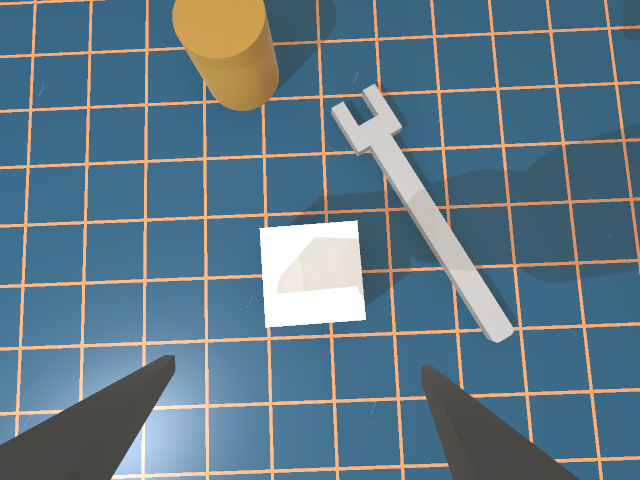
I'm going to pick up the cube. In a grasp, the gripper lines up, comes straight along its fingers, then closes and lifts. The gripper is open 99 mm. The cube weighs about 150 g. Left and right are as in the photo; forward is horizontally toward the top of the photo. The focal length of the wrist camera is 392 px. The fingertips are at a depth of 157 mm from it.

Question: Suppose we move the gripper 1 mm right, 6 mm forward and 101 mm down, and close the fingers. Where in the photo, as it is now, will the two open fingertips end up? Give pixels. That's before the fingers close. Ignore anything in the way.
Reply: (235, 323) and (385, 329)

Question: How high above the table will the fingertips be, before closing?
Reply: 13 mm

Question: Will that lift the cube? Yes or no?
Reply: No
